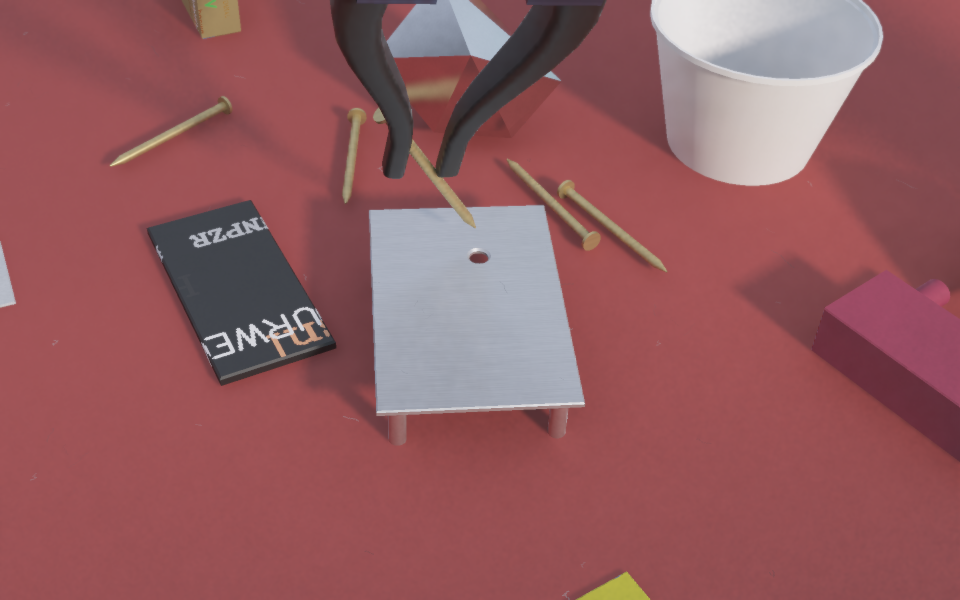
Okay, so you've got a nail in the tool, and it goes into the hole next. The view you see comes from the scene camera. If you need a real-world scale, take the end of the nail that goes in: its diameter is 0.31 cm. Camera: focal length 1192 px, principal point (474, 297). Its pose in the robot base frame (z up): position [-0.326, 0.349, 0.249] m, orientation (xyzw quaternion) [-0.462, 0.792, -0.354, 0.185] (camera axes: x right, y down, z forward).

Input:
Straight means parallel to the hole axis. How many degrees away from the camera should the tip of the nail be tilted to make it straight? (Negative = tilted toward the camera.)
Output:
-7.0°

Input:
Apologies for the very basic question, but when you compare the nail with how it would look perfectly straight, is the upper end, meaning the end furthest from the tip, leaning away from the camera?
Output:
No

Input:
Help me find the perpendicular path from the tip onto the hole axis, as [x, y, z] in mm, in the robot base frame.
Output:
[-4.8, 1.4, 0.0]

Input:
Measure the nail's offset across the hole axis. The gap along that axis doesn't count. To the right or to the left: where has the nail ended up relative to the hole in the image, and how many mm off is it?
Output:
To the left, 1 mm

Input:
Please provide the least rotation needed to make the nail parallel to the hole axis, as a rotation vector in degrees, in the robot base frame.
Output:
[30, -11, 0]

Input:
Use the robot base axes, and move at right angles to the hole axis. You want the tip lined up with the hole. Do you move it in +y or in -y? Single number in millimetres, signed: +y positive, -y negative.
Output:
1

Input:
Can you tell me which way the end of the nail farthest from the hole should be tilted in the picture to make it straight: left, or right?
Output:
Right

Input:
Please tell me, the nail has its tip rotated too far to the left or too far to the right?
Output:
Too far to the right.

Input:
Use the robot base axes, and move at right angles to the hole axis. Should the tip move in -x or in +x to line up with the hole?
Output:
-x

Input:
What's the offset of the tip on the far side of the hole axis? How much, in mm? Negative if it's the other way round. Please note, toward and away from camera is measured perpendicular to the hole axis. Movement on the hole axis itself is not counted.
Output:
5

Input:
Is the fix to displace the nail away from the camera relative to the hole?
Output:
No
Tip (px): (475, 227)
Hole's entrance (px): (478, 255)
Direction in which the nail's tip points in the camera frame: [0.49, 0.58, 0.66]
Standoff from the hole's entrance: 7 mm
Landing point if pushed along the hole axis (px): (474, 245)
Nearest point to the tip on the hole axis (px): (479, 238)
